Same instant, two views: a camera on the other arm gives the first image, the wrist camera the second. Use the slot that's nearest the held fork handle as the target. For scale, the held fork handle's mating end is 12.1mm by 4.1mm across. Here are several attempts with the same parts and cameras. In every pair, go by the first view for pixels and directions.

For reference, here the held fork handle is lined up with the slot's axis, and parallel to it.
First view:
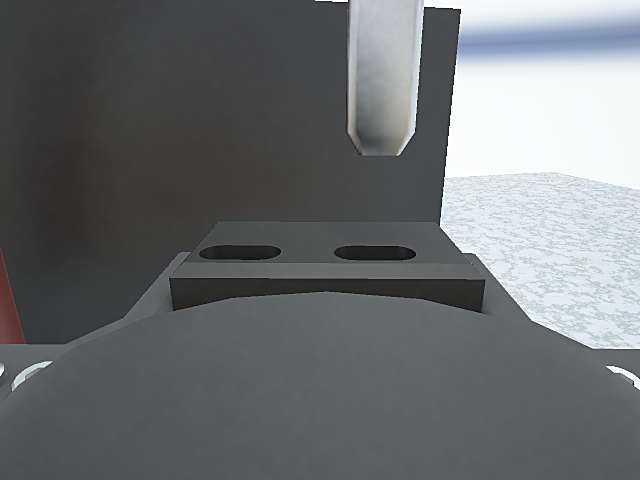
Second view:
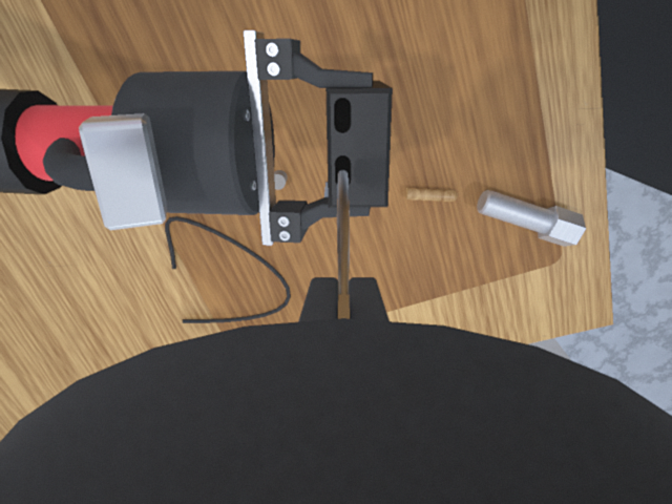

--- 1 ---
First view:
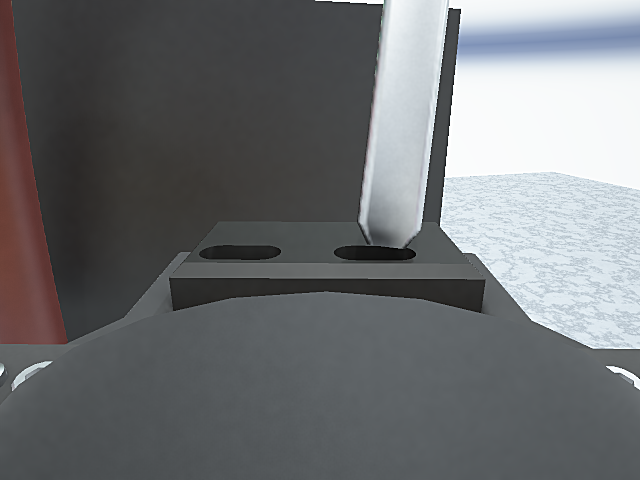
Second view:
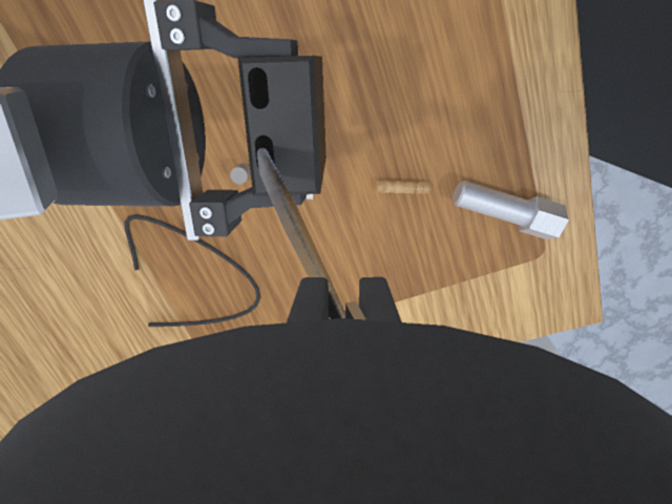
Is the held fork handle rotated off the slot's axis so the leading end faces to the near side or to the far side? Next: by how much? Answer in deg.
18.4 degrees to the near side

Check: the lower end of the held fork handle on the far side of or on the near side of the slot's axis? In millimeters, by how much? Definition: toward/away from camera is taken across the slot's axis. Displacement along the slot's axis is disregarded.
1 mm to the near side

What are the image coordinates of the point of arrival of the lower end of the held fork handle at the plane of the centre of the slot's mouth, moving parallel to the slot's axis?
(385, 254)

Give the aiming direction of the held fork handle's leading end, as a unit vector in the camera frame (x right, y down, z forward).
[-0.12, 0.99, 0.03]

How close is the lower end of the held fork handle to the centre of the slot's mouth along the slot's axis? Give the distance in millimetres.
2 mm
